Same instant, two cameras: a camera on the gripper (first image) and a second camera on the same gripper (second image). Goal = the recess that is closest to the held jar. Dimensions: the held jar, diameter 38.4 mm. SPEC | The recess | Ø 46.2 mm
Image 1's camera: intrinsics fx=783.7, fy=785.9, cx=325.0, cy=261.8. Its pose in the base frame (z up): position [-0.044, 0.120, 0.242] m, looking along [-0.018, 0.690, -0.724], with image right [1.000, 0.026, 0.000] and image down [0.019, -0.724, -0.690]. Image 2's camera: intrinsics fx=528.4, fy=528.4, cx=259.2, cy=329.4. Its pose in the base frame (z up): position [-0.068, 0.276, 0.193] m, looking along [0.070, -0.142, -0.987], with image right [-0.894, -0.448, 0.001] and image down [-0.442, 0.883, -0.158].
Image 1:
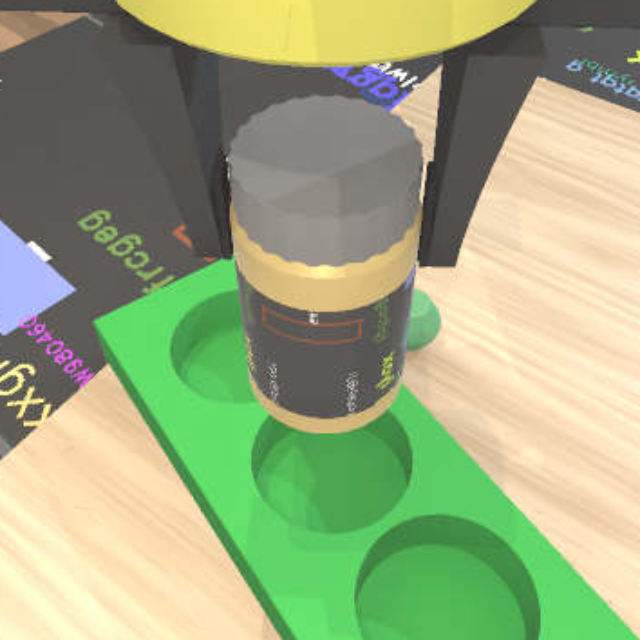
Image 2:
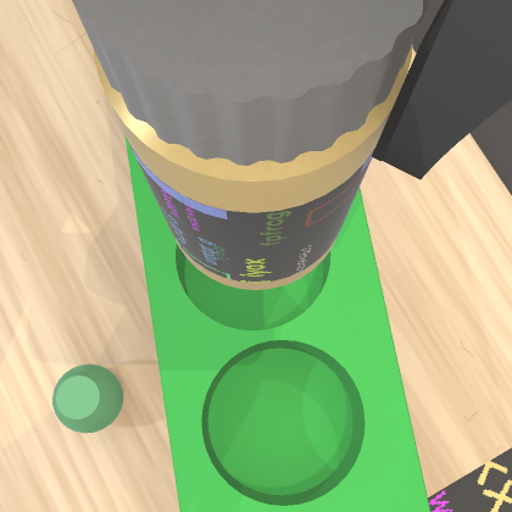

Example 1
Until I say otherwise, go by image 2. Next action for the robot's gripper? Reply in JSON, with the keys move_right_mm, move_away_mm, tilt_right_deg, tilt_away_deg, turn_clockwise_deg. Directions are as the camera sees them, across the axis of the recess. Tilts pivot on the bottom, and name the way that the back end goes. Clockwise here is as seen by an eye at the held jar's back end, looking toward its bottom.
{"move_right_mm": -1.0, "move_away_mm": 1.8, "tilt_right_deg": 0, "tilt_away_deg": 0, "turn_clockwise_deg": 0}
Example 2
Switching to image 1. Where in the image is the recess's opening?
(331, 456)
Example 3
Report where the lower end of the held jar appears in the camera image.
(325, 370)
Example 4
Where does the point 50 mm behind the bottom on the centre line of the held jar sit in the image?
(325, 226)
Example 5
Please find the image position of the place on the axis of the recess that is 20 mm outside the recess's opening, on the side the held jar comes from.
(332, 417)
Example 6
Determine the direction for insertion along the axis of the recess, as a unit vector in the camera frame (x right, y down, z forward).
[0.00, 0.69, 0.72]
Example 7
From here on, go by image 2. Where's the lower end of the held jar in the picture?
(255, 208)
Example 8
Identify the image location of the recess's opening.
(253, 253)
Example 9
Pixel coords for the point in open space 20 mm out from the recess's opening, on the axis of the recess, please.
(252, 230)
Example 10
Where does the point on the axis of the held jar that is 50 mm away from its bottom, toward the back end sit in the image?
(253, 59)
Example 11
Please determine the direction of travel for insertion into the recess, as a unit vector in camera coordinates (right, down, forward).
[0.00, 0.16, 0.99]
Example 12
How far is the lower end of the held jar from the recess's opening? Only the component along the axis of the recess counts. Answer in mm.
39.6 mm
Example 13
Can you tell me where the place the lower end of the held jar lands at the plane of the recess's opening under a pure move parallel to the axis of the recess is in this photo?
(256, 259)
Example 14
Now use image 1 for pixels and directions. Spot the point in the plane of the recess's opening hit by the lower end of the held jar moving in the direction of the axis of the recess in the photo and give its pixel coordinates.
(325, 452)
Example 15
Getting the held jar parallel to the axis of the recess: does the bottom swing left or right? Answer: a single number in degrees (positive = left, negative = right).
0.0
